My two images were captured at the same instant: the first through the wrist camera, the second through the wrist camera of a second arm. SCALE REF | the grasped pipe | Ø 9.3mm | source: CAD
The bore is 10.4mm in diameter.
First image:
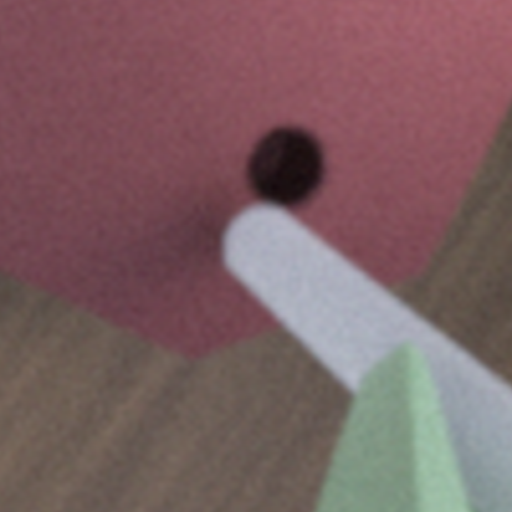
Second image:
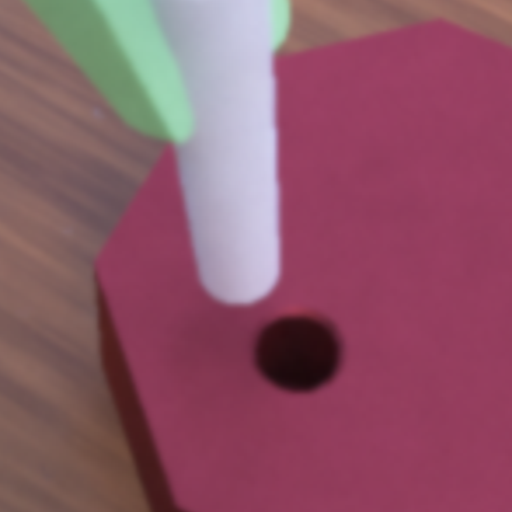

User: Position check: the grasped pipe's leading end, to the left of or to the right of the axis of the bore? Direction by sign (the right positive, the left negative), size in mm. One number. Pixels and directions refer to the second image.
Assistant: -8.8
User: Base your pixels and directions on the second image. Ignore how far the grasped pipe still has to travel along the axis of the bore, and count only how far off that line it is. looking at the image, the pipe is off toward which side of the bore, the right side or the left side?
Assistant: the left side
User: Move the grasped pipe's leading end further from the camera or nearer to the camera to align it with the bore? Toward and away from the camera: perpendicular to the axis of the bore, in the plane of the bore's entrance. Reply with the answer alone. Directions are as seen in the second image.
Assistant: Nearer
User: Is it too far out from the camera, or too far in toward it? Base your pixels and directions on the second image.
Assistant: Too far out from the camera, 4.4 mm.
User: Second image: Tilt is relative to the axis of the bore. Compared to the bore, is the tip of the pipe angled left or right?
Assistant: Right.
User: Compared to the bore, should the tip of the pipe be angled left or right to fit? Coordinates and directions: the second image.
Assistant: Left.
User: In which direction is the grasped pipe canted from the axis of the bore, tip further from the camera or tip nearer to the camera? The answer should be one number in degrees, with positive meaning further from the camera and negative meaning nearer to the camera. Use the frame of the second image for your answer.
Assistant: 9.4
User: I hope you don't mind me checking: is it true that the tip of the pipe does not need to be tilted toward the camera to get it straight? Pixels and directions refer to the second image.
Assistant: No
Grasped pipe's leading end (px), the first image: (259, 243)
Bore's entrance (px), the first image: (289, 168)
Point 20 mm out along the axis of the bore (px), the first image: (337, 196)
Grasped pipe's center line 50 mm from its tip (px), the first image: (486, 441)
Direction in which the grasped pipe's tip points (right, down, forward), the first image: [-0.45, -0.15, 0.88]
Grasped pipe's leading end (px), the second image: (238, 266)
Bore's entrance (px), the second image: (298, 349)
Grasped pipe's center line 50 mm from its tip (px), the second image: (211, 23)
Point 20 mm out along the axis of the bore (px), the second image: (319, 265)
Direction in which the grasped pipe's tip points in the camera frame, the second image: [0.06, 0.29, 0.96]
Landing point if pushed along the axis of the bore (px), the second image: (233, 304)
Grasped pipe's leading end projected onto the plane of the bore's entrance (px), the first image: (241, 227)
